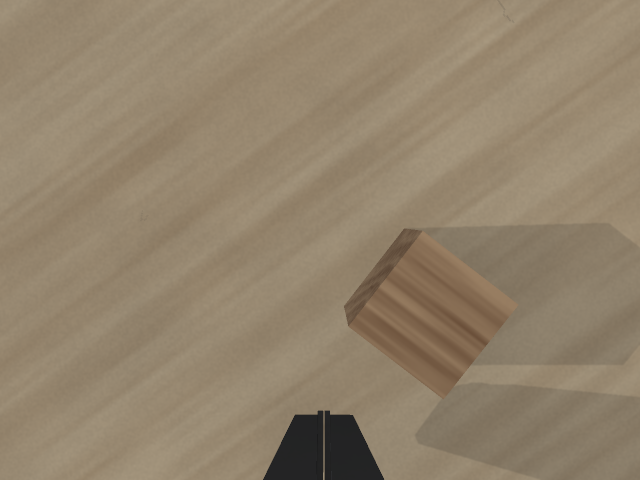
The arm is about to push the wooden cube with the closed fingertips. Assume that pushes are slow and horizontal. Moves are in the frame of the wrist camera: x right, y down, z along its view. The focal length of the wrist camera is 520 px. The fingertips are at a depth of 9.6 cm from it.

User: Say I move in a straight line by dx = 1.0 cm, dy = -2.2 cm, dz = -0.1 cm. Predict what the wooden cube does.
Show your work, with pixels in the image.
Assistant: The push goes from (323, 438) to (376, 322).
In the image, it goes mostly up.
The center of mass is at (421, 305). Projected to the push's height, it's at (425, 308).
The push's line passes left of the center of mass.
Pushing up, left of the center of mass, turns it clockwise.
Answer: It slides, and turns clockwise by about 25° (seen from above).

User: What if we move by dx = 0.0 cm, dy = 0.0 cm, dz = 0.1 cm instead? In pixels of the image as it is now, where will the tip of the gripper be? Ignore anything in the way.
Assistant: (323, 436)

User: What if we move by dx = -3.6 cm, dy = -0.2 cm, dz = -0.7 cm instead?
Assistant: (114, 441)
